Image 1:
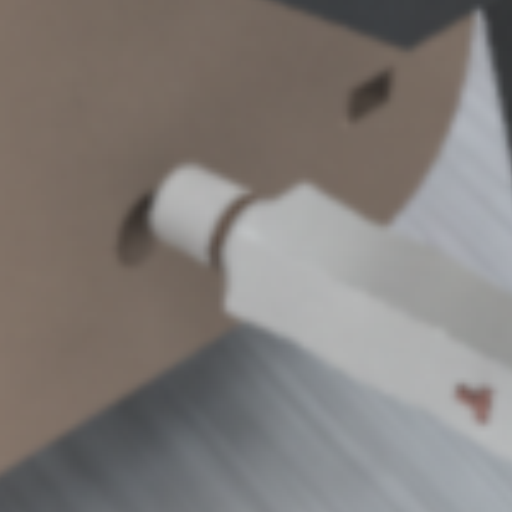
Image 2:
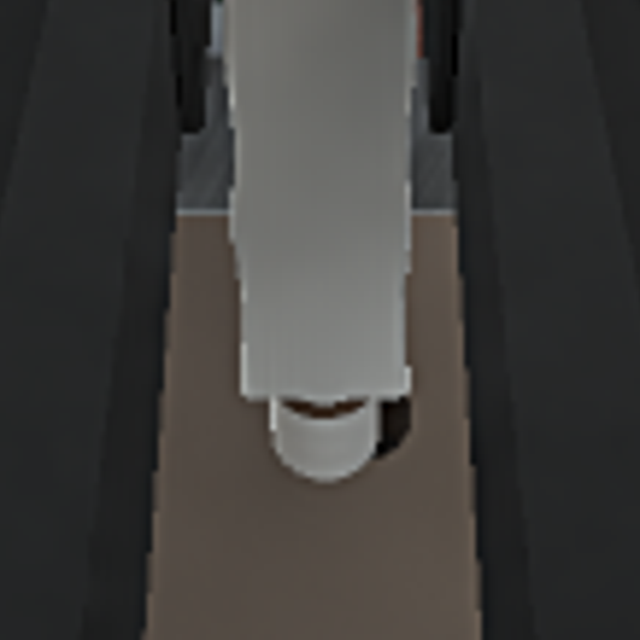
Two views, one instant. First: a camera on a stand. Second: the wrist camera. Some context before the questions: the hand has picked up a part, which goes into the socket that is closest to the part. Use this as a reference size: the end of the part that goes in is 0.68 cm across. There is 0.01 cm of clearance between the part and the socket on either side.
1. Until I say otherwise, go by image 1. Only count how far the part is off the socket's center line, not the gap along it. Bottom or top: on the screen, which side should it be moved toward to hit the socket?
bottom
